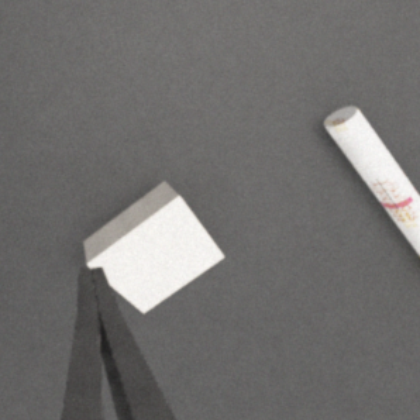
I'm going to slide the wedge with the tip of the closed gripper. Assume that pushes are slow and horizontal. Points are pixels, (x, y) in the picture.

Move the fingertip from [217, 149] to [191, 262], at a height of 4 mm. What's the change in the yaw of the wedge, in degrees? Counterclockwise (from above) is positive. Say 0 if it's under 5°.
-32
